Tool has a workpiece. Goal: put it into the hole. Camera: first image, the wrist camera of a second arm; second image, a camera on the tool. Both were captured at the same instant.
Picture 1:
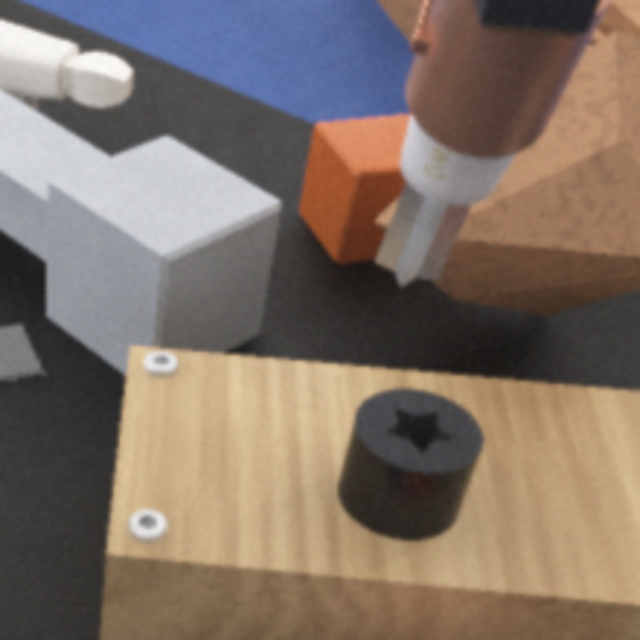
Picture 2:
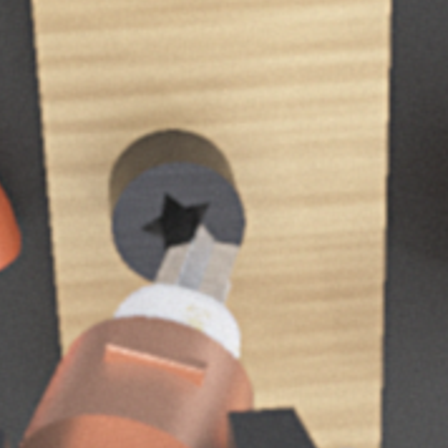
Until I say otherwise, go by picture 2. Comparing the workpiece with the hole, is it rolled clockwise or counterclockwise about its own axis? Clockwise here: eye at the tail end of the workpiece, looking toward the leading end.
clockwise
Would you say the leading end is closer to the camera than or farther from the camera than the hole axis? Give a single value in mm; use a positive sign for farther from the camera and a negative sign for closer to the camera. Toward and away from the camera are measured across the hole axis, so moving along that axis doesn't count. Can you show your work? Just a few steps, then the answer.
Picture 2: leading end at (205, 257), hole at (178, 226)
Picture 1: leading end at (407, 264), hole at (418, 429)
Let g be the gap along the axis, d the offset away from picture 2's camera, and s the offset to the right in picture 2
s ≈ 2.4 mm
In picture 2 it looks 4.1 mm out along the axis: 0.41 g + 0.91 d - 0.02 s = 4.1
In picture 1 it looks 20.0 mm out along the axis: 0.78 g + 0.27 d + 0.56 s = 20.0
Solving: g = 26.5 mm, d = -7.4 mm
Answer: -7.4
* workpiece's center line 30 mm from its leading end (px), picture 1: (486, 77)
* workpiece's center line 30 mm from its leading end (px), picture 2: (151, 404)
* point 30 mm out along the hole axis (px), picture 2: (199, 330)
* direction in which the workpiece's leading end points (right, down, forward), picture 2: [0.16, -0.42, 0.89]
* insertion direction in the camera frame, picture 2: [-0.10, -0.38, 0.92]
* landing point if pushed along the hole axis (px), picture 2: (186, 174)
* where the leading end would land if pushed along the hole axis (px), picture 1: (366, 418)
